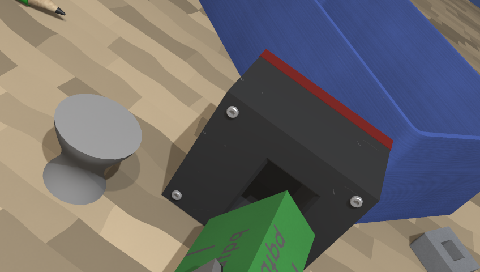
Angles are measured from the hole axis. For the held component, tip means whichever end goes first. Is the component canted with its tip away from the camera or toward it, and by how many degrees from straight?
Tip away from the camera, 3°

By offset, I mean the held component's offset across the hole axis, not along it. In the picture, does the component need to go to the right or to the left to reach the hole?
It needs to go to the left.

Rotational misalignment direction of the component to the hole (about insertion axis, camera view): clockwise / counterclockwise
clockwise
